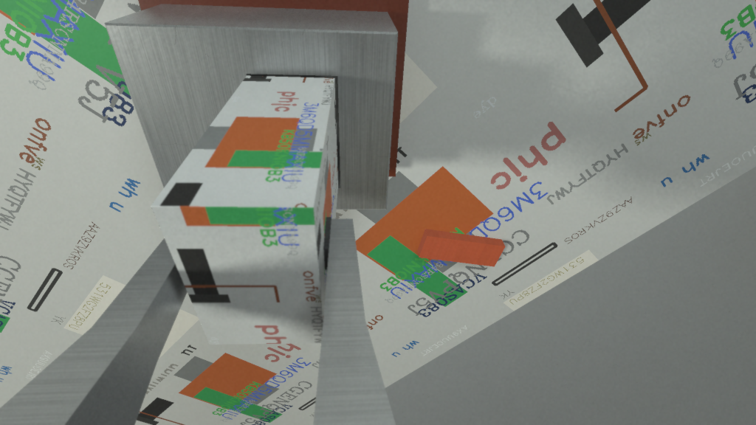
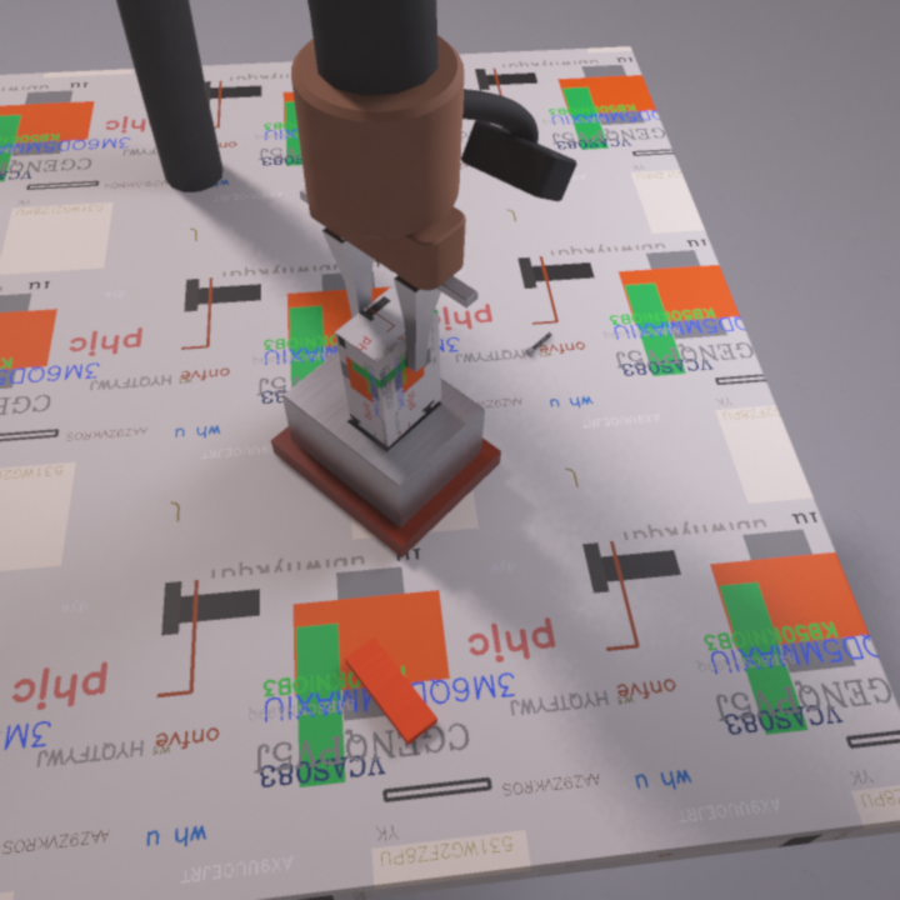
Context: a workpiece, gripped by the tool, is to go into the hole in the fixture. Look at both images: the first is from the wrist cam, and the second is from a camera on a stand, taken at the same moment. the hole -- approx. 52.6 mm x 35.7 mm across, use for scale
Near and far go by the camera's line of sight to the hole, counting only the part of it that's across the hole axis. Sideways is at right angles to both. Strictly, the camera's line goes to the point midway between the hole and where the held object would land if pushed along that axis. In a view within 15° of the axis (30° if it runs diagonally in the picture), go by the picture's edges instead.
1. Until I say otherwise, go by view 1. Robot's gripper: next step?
Tilt the workpiece's tail end 2 deg towards the camera, pivoting on its tip. Move the workpiece 1.4 mm away from the camera. Then push it straight in.
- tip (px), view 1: (297, 136)
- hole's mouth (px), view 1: (298, 136)
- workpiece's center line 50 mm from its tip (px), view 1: (276, 206)
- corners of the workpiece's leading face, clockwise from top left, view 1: (246, 75), (334, 78), (338, 186), (266, 185)
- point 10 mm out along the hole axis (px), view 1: (295, 147)
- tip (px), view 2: (396, 408)
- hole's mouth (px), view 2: (394, 412)
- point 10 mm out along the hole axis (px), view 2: (394, 403)
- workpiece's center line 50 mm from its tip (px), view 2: (391, 359)
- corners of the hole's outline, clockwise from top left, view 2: (346, 421), (402, 375), (442, 403), (386, 452)
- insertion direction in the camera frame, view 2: [-0.02, 0.57, 0.82]
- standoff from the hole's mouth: 3.1 mm
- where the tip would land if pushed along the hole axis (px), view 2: (396, 411)
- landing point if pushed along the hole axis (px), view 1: (298, 133)
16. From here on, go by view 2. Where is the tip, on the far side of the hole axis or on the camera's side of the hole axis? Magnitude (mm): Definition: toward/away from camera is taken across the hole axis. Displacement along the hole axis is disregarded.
far side, 1.0 mm
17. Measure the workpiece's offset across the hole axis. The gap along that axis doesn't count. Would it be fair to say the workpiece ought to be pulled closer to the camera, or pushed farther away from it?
pulled
